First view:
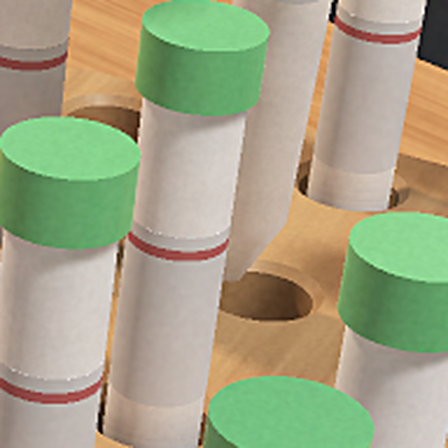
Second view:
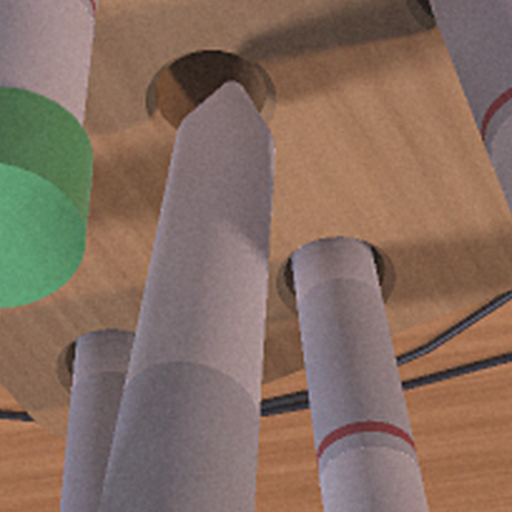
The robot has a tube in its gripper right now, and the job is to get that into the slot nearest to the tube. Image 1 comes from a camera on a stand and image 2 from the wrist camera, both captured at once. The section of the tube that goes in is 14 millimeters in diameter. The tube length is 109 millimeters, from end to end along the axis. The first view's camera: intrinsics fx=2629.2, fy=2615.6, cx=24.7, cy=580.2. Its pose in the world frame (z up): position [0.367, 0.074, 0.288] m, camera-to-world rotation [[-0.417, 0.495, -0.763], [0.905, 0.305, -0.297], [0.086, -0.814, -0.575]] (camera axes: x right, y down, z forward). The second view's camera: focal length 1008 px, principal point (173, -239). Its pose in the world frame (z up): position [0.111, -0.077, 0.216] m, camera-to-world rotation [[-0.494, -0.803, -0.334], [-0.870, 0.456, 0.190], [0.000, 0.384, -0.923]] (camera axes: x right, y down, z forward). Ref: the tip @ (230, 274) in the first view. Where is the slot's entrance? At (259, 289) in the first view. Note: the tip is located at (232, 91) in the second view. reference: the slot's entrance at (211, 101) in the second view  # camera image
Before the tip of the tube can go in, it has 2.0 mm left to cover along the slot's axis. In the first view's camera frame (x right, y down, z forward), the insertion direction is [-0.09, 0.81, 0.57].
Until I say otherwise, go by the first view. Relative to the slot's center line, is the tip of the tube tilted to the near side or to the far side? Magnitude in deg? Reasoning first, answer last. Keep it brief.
If it were straight, the tube would be seen about 62° from end-on
It's seen about 53° from end-on
Its rear end leans 62 - 53 = 9° to the near side, so its tip points to the far side
So: far side, 9°

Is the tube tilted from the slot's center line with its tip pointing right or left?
left

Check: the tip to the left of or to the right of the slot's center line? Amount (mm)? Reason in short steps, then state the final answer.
Tip at (230, 274), slot at (259, 289)
Gap along the axis ≈ 2.0 mm
Pushed straight in, it lands at (228, 286)
Its miss has a component of 31.3 px left
Scale that way ≈ 6.38 px/mm
Offset = 31.3 / 6.38 = 4.9 mm
So: left, 4.9 mm

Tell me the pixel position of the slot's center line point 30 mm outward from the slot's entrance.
(287, 115)

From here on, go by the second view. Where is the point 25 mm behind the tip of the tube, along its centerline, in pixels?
(216, 210)

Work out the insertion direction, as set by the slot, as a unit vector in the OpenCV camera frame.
[0.00, -0.38, 0.92]

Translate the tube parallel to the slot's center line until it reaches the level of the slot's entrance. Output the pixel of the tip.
(231, 82)

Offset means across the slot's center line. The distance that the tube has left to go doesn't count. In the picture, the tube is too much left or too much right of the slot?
Too much right

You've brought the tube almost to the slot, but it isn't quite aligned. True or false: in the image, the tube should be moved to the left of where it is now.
True

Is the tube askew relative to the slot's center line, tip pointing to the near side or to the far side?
far side

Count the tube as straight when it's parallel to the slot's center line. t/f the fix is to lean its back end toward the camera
false

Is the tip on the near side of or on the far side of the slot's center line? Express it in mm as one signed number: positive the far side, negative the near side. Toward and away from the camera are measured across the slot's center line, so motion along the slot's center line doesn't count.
-3.6
